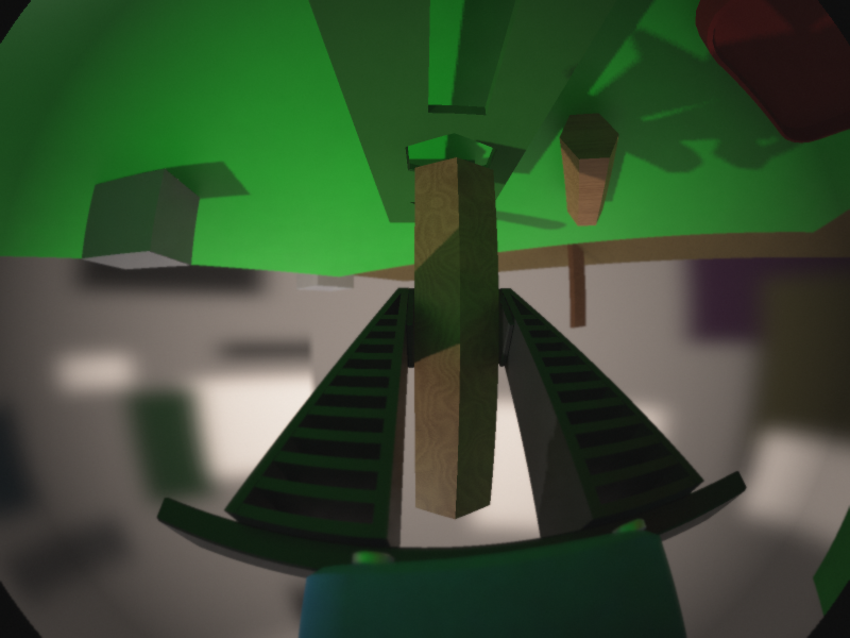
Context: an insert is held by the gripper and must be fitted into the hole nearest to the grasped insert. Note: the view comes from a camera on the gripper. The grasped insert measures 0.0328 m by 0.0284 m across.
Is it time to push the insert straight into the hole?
Yes. It's lined up and straight, so slide it straight in.
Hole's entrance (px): [449, 159]
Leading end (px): [452, 177]
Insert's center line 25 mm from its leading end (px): [454, 239]
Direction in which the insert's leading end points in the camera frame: [0.00, -1.00, 0.02]
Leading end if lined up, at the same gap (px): [450, 178]
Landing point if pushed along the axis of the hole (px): [452, 158]
